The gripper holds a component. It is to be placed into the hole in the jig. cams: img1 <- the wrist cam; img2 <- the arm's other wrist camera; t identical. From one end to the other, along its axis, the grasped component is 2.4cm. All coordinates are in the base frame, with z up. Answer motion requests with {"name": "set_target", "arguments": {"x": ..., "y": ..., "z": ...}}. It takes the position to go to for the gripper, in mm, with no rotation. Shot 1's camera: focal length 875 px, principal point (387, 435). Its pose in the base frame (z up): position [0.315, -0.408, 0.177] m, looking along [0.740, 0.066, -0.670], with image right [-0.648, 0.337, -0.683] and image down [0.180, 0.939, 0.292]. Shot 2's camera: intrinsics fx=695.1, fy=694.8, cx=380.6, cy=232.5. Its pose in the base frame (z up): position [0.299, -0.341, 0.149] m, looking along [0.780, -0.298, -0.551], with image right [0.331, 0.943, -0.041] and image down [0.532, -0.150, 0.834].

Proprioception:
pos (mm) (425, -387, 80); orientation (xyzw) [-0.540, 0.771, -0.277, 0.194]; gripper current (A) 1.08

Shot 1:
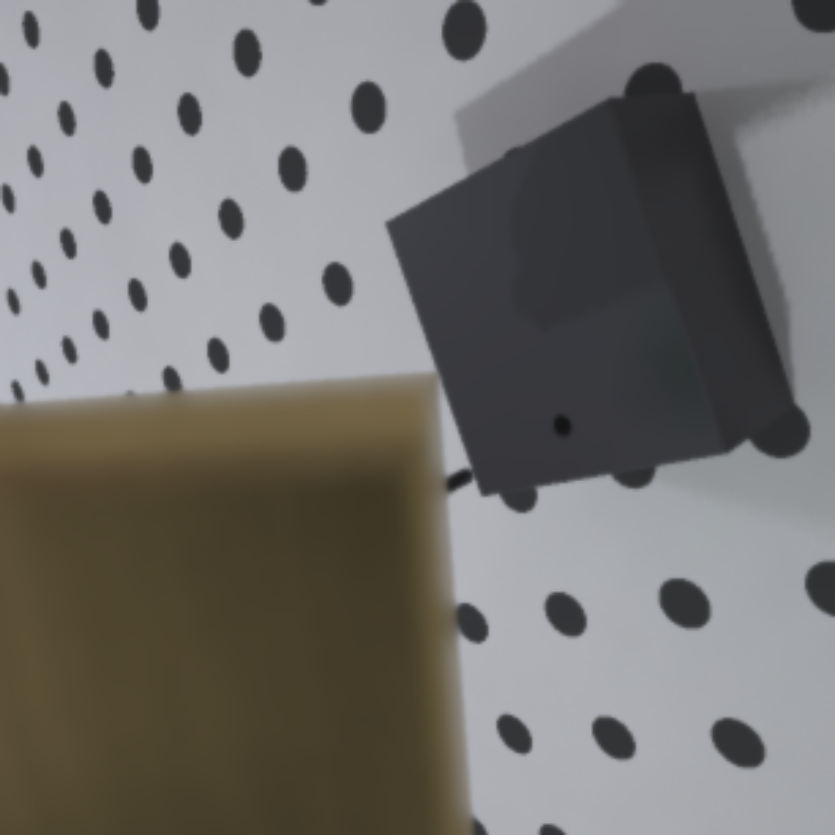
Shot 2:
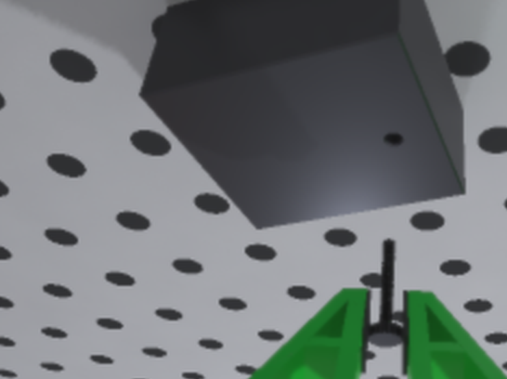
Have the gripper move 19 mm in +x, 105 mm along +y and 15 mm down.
{"name": "set_target", "arguments": {"x": 444, "y": -282, "z": 65}}
